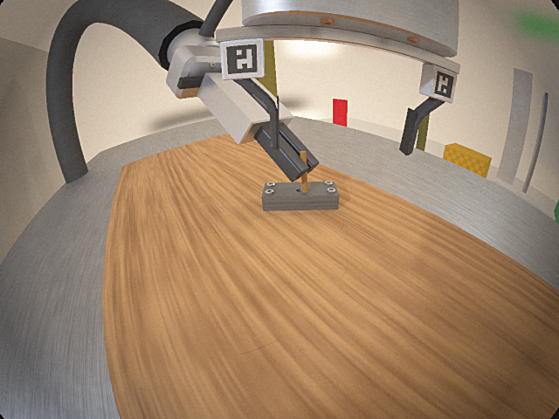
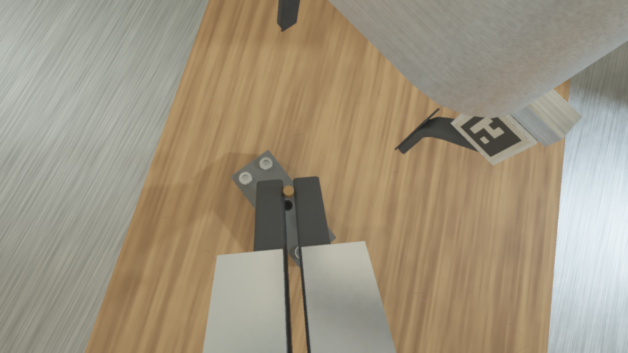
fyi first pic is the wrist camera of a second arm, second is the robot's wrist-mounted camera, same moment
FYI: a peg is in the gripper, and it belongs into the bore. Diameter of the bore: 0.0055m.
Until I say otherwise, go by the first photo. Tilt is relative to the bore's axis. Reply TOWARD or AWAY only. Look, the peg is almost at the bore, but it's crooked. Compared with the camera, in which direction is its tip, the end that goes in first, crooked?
TOWARD
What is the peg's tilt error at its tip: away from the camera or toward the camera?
The tip is off by 6° toward the camera.
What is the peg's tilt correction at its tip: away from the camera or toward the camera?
The tip needs 6° away from the camera.
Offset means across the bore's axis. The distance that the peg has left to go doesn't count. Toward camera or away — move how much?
4 mm away from the camera.
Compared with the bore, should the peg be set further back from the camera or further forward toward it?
Further back
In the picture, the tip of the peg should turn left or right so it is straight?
left
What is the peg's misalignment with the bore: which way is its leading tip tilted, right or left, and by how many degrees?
Right, 2 degrees
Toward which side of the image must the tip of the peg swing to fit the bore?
Left
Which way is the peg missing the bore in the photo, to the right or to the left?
It's missing it to the right.
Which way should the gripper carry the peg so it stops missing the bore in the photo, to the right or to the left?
It should carry it to the left.
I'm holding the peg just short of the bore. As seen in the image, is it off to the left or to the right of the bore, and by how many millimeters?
To the right, 4 mm
